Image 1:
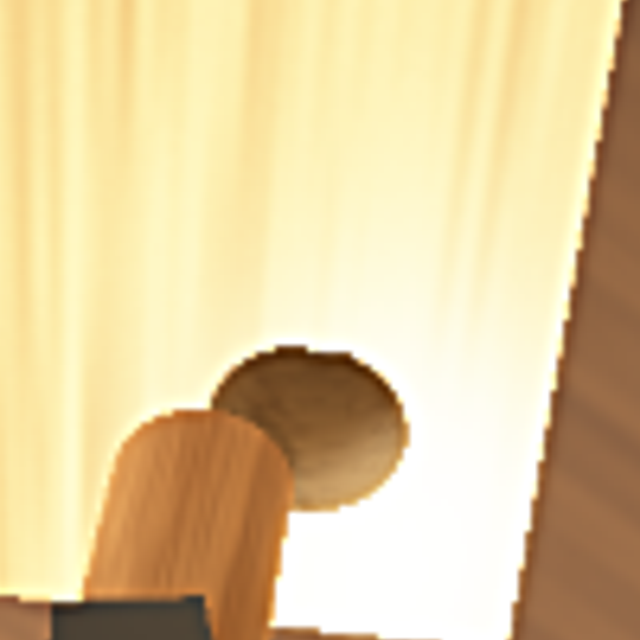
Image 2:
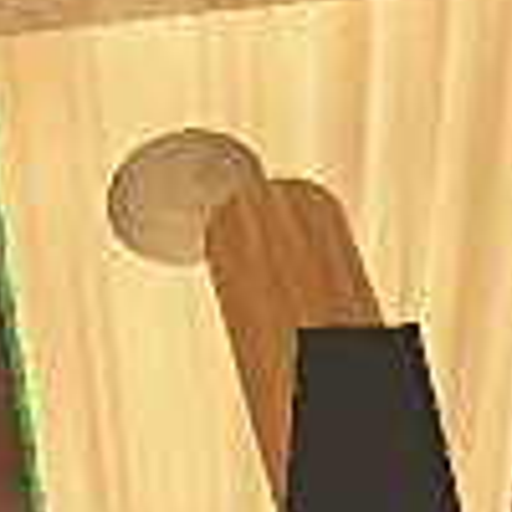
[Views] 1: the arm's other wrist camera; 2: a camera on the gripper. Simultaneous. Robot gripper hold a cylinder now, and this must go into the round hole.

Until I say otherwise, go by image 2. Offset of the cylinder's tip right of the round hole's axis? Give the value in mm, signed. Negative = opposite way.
+5.1
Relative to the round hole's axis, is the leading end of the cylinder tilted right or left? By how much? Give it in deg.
0°
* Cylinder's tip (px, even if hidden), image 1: (205, 470)
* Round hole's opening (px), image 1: (306, 431)
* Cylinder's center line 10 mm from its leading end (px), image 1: (181, 584)
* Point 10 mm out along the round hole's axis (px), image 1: (288, 542)
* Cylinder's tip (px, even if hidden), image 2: (272, 226)
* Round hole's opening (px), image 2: (188, 199)
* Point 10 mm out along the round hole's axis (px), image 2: (212, 286)
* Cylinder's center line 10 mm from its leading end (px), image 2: (301, 316)
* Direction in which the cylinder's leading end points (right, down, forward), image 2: [-0.20, -0.71, 0.67]
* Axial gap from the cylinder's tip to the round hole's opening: 4.4 mm
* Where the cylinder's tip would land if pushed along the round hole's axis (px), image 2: (260, 189)
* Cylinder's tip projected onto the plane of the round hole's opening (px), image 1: (214, 423)
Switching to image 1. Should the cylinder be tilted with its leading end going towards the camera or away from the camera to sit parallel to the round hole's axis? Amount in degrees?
0°
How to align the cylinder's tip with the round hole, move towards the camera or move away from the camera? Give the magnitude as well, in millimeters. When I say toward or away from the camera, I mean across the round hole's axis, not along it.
Towards, 0.5 mm
